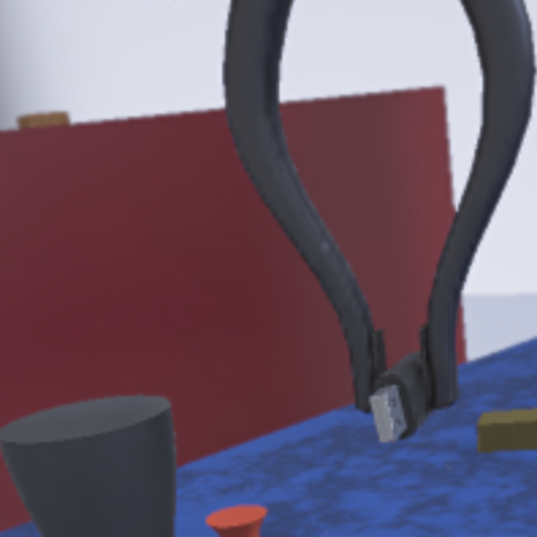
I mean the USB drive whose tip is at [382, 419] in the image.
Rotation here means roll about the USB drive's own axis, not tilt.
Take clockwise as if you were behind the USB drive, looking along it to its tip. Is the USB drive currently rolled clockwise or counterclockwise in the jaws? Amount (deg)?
7.9° clockwise
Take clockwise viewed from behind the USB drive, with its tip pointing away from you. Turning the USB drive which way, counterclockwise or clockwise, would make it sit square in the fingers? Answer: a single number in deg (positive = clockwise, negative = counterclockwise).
-7.9
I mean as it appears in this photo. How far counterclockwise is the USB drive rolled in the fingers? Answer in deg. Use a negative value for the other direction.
7.9
